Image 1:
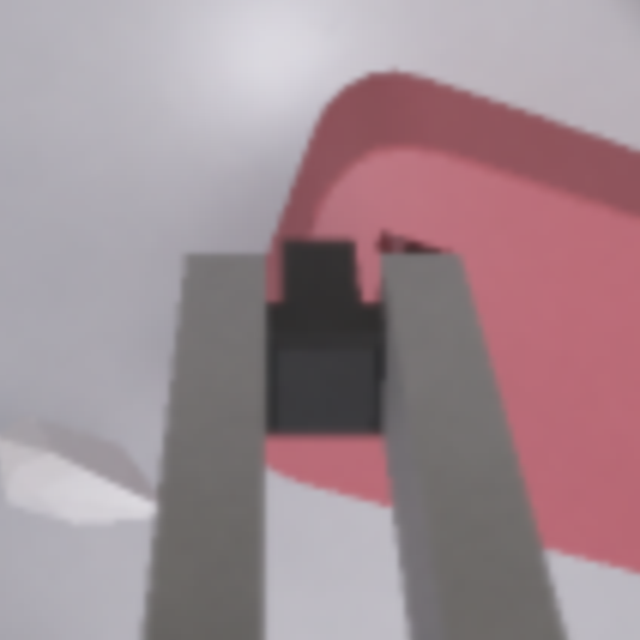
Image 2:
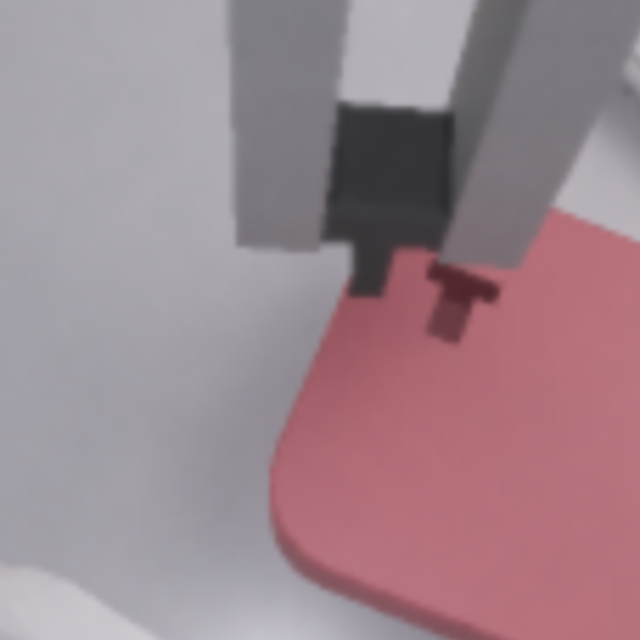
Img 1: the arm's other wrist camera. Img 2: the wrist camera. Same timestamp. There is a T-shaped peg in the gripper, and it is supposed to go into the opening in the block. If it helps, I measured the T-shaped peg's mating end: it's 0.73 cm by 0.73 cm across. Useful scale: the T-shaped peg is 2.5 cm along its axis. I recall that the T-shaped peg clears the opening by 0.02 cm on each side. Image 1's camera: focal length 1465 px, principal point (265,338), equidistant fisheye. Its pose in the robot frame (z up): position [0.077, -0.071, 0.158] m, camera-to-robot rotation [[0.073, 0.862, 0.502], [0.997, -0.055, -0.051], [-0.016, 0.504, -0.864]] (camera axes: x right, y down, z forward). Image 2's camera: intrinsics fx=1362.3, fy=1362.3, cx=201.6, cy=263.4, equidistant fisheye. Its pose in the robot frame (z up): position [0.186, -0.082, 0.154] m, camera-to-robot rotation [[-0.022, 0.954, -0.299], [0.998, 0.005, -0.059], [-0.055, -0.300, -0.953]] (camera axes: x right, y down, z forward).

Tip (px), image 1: (316,269)
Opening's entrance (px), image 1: (403,272)
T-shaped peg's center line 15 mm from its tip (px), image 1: (322,338)
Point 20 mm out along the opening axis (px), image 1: (417,372)
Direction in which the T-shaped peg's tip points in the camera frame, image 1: [0.00, -0.46, 0.89]
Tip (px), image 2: (367,263)
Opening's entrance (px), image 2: (454,305)
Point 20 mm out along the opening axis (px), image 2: (482,242)
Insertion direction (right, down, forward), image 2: [0.05, 0.30, 0.95]
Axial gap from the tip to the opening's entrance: 4 mm
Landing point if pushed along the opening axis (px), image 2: (364,275)
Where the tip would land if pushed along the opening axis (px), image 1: (316,251)
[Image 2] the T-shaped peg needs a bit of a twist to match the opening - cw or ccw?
cw
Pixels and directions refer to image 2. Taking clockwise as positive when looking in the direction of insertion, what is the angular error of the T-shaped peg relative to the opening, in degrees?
-18°
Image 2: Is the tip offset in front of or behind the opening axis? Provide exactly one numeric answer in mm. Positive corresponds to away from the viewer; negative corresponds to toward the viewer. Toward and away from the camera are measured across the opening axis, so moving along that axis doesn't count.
0
